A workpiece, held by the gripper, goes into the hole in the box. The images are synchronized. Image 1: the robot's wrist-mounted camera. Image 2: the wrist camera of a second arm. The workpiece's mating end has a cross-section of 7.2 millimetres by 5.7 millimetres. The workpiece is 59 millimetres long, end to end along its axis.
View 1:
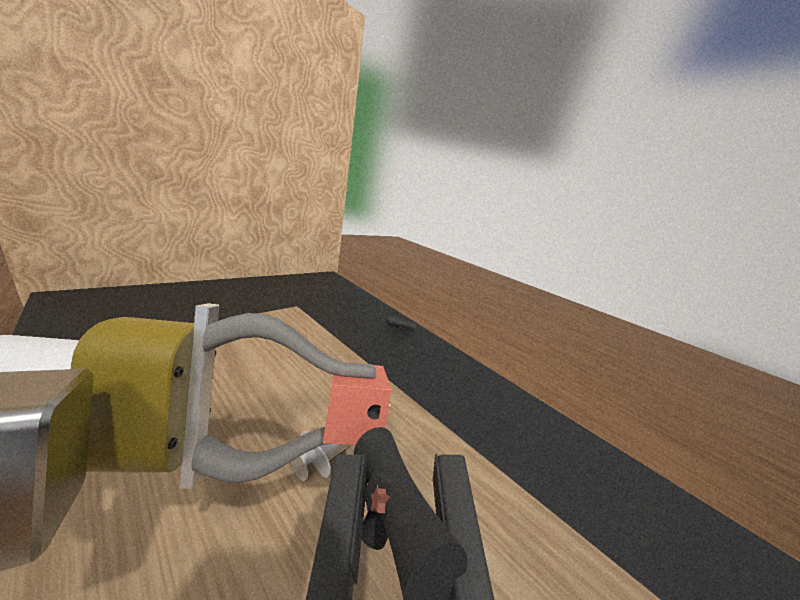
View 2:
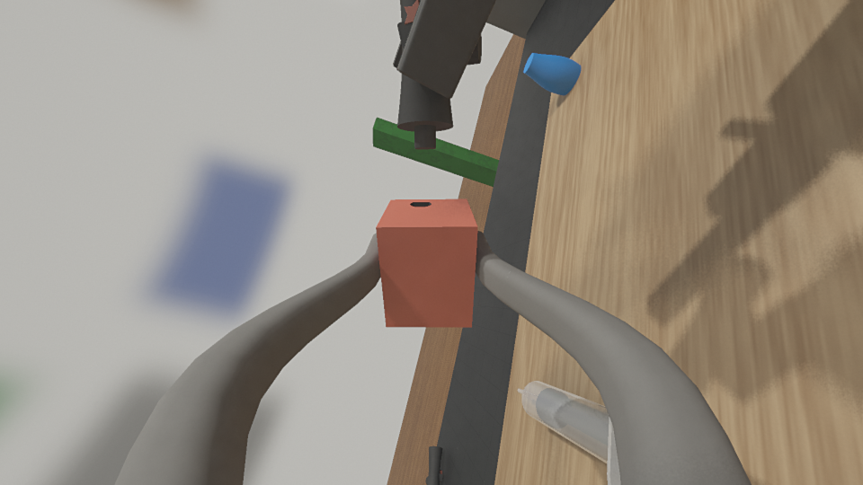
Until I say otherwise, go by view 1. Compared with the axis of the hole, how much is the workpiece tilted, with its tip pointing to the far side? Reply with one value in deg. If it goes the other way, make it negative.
-4

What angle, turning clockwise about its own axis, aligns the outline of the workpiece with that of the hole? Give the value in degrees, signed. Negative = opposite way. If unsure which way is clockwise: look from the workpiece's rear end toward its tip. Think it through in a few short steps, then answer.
Across its tip, its midline runs from [366, 446] to [373, 431]
Matched to the hole, that would run from [368, 446] to [370, 431]
So it's rolled about 16° clockwise
Answer: -16

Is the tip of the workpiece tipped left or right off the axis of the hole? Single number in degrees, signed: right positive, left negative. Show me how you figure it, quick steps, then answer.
Tip at [369, 438]
50 mm back along its center line: [421, 546]
If it were straight, that would be at [382, 550]
The difference has a component of 39.8 px right
At about 3.82 px/mm, that's 39.8 / 3.82 = 10.4 mm
Its rear end leans asin(10.4 / 50) = 12° that way, so its tip points left
Answer: -12

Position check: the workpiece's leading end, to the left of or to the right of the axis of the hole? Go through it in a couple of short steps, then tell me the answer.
Tip at [369, 438], hole at [375, 412]
Gap along the axis ≈ 20.4 mm
Pushed straight in, it lands at [367, 415]
Its miss has a component of 8.5 px left
Scale that way ≈ 1.96 px/mm
Offset = 8.5 / 1.96 = 4.3 mm
Answer: left

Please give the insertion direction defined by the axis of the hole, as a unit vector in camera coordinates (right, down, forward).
[-0.18, -0.08, 0.98]

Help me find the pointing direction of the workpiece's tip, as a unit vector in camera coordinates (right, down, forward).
[-0.38, -0.12, 0.92]

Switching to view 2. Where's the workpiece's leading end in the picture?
[425, 148]

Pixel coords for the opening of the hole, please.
[420, 204]

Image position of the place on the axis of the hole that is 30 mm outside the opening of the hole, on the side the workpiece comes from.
[418, 117]

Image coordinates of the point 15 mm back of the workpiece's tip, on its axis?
[425, 100]

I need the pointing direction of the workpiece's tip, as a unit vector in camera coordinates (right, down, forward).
[0.00, 0.98, 0.20]

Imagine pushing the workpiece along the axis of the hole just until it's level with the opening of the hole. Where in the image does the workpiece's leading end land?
[426, 206]

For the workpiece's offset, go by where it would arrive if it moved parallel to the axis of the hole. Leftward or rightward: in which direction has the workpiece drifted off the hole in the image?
Rightward
